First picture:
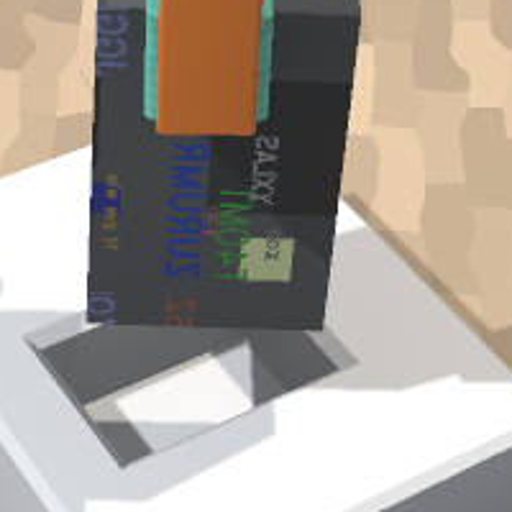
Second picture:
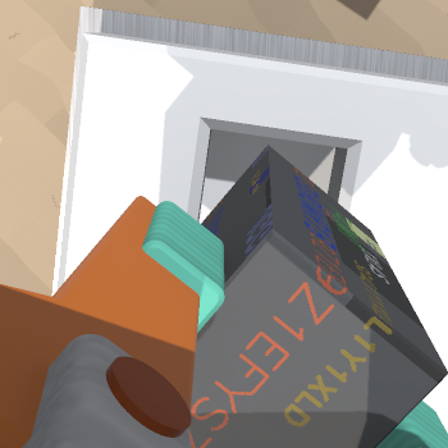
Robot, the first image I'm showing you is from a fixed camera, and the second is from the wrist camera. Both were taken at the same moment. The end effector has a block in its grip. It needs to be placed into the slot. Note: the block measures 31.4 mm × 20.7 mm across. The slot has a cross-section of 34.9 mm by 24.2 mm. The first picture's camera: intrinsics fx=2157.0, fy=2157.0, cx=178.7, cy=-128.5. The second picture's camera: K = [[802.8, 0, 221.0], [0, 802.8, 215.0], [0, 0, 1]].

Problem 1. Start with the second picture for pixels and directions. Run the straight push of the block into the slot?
No. Twist the block 31.4 degrees anticlockwise, as seen from its rear end. Move the block 2.1 mm to the right. Then push it straight in.
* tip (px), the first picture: (203, 272)
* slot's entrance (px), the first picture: (190, 349)
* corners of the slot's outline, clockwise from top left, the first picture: (40, 339), (246, 255), (340, 359), (127, 454)
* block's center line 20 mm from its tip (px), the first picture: (211, 163)
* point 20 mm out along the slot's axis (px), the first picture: (196, 244)
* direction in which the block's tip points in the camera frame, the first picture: [-0.05, 0.82, 0.56]
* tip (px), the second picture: (253, 262)
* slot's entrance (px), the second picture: (264, 237)
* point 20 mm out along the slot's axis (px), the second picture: (267, 270)
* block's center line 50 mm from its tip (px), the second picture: (248, 407)
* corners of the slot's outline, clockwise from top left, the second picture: (209, 130), (349, 150), (315, 338), (183, 319)
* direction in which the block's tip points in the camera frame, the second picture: [0.05, -0.22, 0.97]
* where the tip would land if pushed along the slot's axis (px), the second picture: (252, 236)
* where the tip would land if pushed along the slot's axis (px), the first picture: (198, 358)
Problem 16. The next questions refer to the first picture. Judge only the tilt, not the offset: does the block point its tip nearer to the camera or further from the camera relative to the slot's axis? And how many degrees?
further, 1.3 degrees
